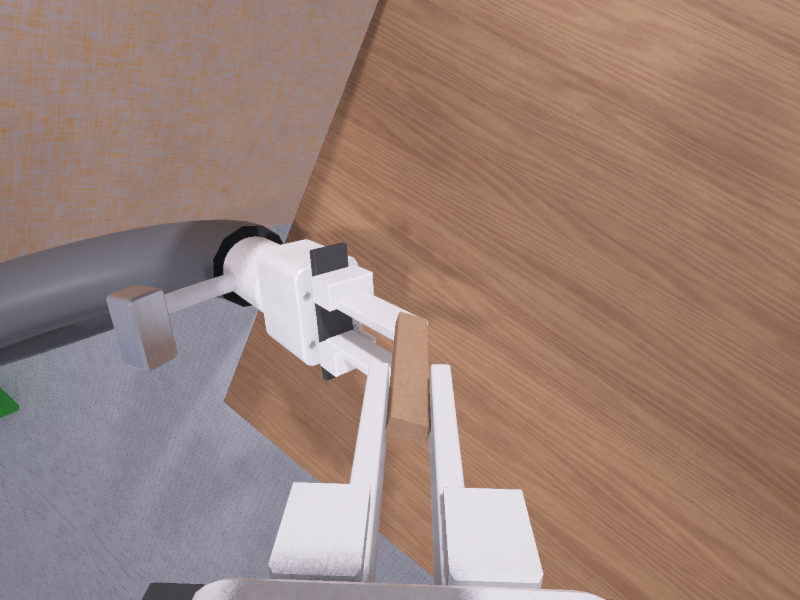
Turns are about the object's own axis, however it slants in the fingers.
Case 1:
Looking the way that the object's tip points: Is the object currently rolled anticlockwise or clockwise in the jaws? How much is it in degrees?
Clockwise, 17°
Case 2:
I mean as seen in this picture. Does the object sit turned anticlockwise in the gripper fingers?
No
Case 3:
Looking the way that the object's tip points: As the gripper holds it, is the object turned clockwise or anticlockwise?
Clockwise
